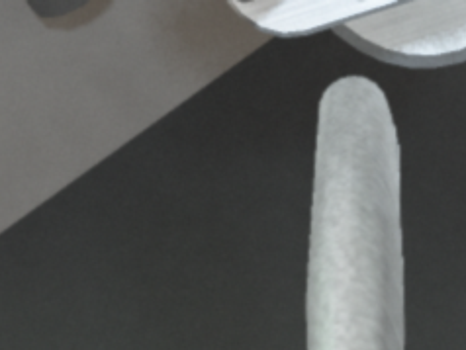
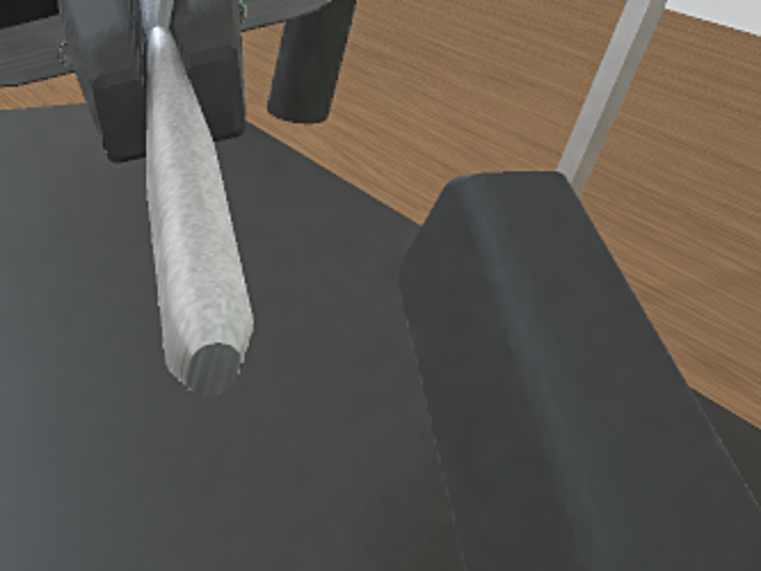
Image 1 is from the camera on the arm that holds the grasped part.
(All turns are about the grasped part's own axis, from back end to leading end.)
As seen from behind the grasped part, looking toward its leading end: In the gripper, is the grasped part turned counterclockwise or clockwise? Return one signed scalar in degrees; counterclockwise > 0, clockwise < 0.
19
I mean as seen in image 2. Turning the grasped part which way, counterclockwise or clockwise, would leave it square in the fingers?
counterclockwise
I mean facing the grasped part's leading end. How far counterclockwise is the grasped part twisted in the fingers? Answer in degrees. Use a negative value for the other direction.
-19
